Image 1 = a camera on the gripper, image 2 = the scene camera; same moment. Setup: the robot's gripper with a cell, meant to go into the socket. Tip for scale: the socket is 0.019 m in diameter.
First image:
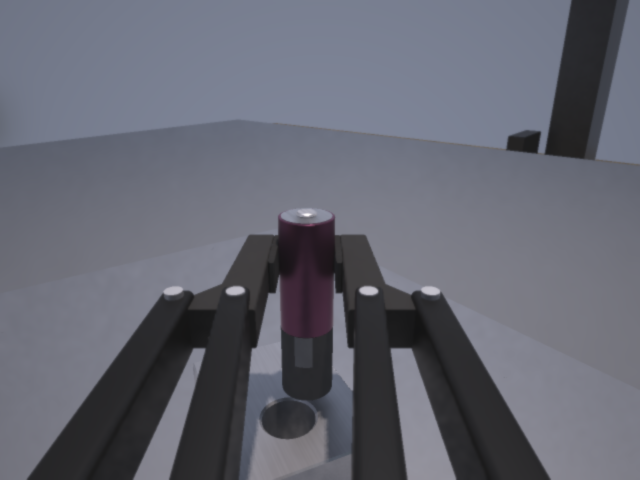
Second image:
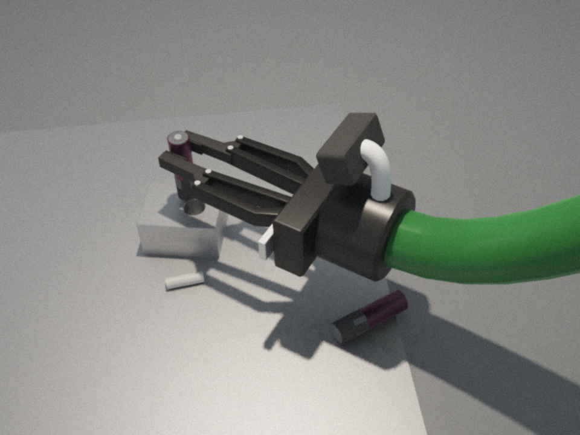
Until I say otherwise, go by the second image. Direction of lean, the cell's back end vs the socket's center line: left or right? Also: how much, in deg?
0°
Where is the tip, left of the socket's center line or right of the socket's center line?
left
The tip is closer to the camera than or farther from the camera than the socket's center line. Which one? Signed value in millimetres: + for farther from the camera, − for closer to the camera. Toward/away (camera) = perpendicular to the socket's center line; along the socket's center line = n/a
11
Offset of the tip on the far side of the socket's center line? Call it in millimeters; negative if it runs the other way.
11
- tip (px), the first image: [307, 384]
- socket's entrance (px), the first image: [288, 417]
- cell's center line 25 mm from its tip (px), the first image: [307, 325]
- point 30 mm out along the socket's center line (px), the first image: [286, 344]
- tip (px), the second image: [188, 193]
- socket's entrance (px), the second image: [194, 206]
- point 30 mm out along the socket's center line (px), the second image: [190, 182]
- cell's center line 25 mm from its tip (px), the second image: [184, 173]
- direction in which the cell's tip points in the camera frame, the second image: [0.03, 0.69, 0.72]
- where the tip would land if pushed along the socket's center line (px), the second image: [189, 198]
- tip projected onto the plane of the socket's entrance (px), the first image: [307, 397]
